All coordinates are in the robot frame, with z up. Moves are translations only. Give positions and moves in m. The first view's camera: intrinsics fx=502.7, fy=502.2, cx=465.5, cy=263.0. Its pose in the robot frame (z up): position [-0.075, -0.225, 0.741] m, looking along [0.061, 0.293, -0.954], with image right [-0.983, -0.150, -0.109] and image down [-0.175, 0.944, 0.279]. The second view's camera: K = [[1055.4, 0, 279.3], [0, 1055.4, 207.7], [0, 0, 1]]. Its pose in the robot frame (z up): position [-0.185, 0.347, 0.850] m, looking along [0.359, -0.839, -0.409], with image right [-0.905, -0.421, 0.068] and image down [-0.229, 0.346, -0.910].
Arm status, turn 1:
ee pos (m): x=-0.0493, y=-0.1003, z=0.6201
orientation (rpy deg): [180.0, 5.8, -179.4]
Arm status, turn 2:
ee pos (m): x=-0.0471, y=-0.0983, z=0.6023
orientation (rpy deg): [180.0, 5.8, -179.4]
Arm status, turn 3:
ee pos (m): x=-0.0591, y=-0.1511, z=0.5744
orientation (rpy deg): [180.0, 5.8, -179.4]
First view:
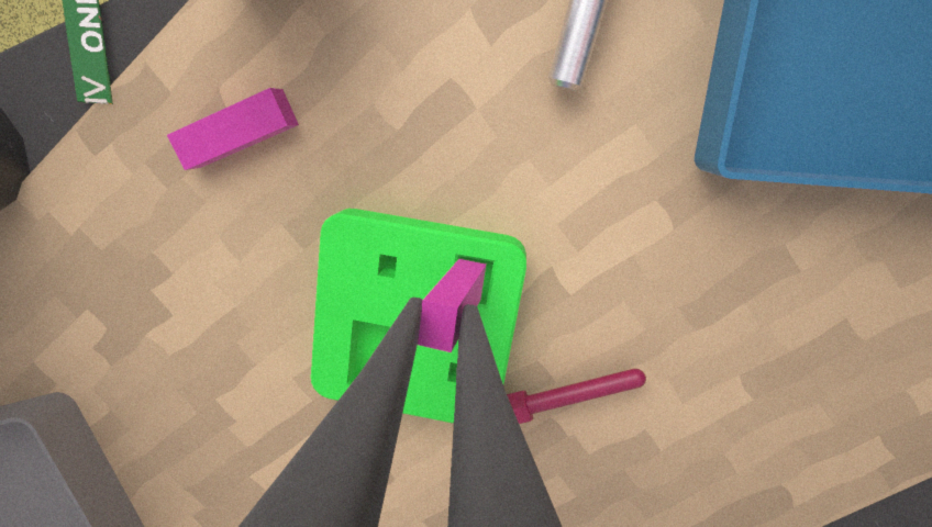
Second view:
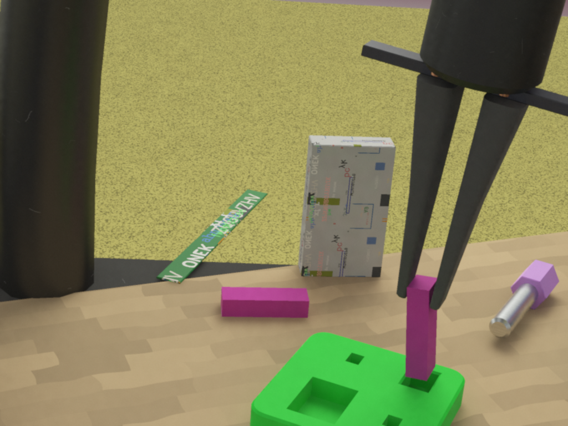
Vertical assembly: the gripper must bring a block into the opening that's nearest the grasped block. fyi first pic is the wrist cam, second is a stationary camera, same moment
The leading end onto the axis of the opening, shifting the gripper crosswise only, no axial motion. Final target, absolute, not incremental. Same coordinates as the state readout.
x=-0.0600, y=-0.1493, z=0.5744
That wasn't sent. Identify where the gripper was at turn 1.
x=-0.0493, y=-0.1003, z=0.6201
